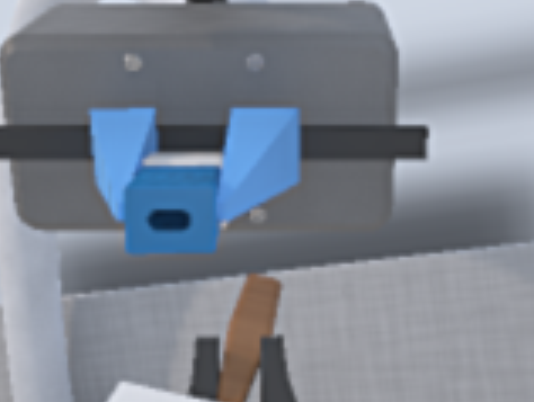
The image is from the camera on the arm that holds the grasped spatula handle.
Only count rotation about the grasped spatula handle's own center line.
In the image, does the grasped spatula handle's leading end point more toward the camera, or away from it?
Away

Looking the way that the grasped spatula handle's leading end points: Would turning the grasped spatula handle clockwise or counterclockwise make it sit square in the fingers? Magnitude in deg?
Counterclockwise, 13.1 deg
